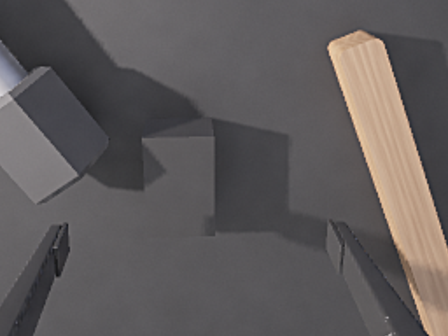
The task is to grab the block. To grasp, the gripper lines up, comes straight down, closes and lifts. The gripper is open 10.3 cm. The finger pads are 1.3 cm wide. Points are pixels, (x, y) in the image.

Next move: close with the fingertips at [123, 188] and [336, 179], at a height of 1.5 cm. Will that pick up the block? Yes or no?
Yes
